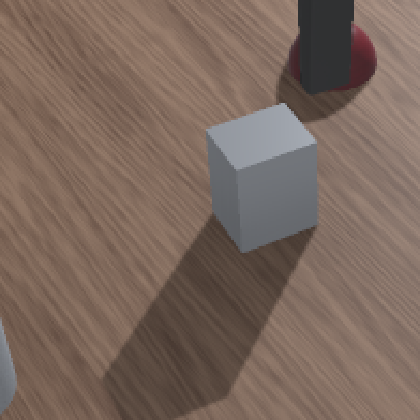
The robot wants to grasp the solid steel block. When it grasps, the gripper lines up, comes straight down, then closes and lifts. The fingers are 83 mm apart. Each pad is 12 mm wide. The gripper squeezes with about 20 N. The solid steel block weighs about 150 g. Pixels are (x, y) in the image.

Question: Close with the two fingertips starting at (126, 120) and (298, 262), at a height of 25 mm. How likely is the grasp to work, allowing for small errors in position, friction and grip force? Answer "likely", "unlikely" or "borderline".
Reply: unlikely
